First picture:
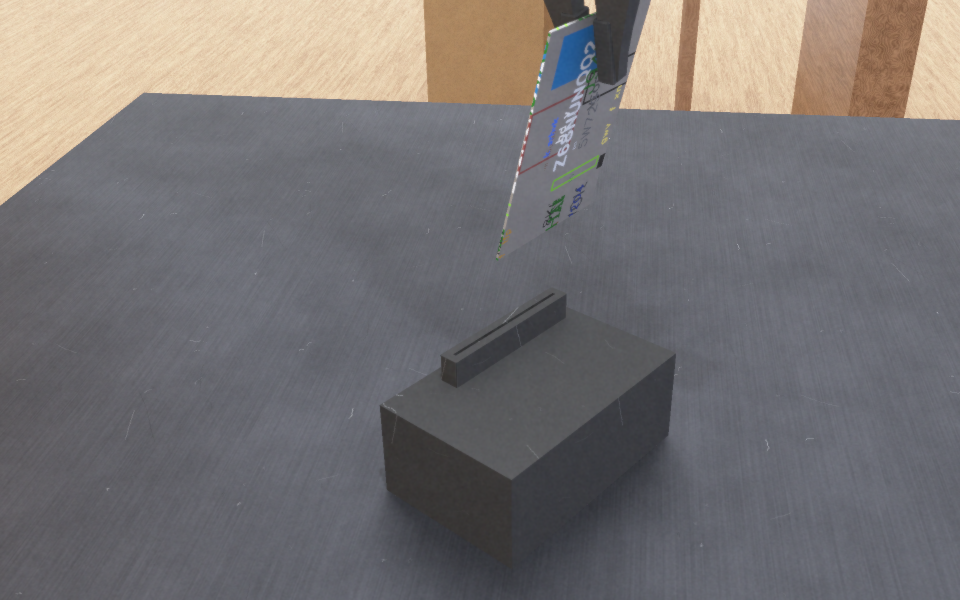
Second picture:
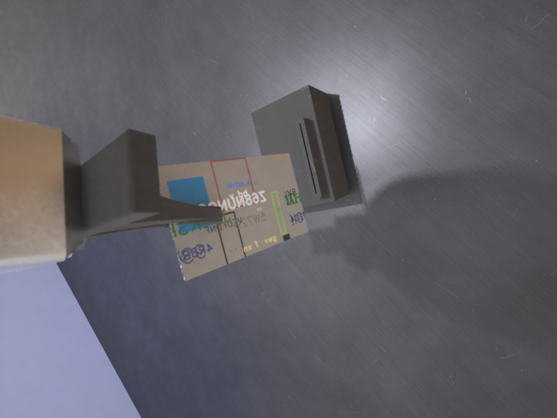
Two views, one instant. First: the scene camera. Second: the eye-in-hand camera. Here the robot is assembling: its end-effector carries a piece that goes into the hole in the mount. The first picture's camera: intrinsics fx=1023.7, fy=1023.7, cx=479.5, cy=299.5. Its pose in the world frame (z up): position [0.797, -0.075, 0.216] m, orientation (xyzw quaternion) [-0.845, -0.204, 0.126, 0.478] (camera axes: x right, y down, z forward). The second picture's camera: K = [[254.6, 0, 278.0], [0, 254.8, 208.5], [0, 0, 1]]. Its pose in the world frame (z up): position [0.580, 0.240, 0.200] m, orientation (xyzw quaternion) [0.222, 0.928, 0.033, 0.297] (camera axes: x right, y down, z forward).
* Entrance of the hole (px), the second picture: [308, 158]
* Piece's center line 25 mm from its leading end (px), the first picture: [560, 173]
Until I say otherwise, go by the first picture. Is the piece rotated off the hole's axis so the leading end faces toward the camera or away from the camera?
Away
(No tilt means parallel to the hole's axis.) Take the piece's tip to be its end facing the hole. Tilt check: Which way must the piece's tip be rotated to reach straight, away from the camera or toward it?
The tip must be rotated 10.7° toward the camera.
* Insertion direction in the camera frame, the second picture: [0.54, -0.19, 0.82]
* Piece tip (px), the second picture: [298, 192]
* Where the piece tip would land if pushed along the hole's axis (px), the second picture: [315, 187]
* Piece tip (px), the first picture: [545, 230]
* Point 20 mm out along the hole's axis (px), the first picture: [506, 273]
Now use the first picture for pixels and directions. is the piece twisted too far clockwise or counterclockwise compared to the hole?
counterclockwise
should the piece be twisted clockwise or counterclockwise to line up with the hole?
clockwise
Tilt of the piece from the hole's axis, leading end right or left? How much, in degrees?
11.1 degrees left
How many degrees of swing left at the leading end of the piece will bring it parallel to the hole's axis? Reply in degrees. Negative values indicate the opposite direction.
-11.1
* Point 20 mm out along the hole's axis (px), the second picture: [295, 159]
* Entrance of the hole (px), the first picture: [506, 322]
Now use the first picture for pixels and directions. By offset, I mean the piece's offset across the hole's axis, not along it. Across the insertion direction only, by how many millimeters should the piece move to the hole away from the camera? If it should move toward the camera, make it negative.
-17.7 mm
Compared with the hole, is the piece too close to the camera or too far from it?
Too far
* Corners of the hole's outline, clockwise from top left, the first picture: [455, 353], [550, 294], [553, 295], [457, 354]
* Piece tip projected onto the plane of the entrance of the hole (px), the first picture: [544, 297]
